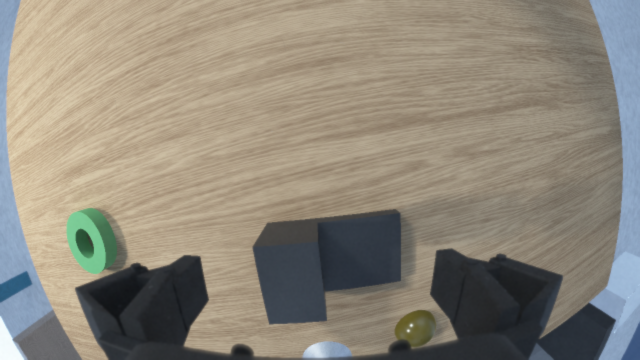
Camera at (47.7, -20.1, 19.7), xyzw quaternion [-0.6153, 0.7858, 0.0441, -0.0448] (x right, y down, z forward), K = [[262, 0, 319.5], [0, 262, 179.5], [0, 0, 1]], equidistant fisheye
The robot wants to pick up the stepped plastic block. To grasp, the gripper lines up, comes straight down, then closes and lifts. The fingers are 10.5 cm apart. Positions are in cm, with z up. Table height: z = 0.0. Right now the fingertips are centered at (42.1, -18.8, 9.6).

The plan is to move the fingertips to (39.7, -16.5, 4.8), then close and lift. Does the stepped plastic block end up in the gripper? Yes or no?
Yes

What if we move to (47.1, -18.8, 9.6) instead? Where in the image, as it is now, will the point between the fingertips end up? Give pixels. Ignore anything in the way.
(287, 169)

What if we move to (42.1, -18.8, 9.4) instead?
(319, 280)

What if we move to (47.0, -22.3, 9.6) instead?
(375, 150)

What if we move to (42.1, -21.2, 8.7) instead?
(367, 261)
